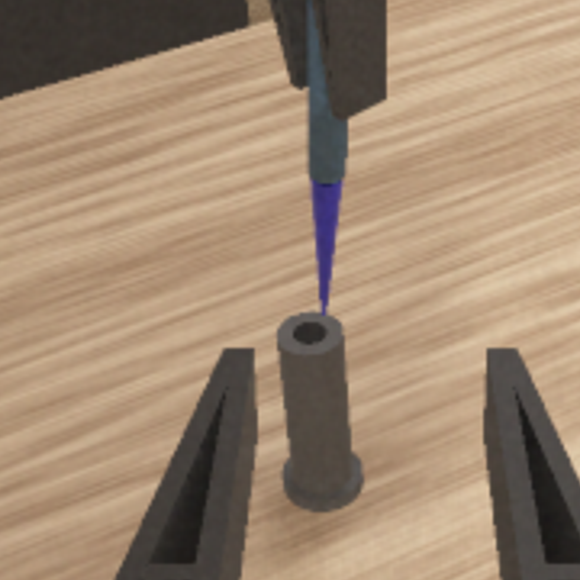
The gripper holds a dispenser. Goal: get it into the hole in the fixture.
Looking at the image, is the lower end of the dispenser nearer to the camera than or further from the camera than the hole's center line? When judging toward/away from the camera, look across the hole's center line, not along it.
Nearer

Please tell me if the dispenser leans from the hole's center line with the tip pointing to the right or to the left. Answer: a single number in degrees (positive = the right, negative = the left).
-3

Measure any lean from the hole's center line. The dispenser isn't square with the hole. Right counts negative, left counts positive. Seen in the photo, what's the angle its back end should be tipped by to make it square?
3°

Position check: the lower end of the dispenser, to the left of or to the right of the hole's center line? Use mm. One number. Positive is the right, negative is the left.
3

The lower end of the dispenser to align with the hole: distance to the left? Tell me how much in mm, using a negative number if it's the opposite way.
3

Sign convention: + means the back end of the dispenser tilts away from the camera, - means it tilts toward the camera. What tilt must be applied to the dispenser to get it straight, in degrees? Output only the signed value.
+13

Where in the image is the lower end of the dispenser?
(323, 312)

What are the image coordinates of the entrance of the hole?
(309, 332)

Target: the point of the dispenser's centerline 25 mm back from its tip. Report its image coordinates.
(325, 223)

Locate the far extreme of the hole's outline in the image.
(309, 321)

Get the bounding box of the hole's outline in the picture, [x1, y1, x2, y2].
[292, 321, 327, 344]

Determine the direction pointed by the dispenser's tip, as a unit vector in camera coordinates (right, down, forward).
[-0.04, 0.59, 0.81]

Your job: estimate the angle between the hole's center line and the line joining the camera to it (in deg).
50

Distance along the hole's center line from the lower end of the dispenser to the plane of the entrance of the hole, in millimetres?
8 mm

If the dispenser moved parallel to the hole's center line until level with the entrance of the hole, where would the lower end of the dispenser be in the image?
(326, 347)

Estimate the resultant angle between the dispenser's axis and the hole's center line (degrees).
13
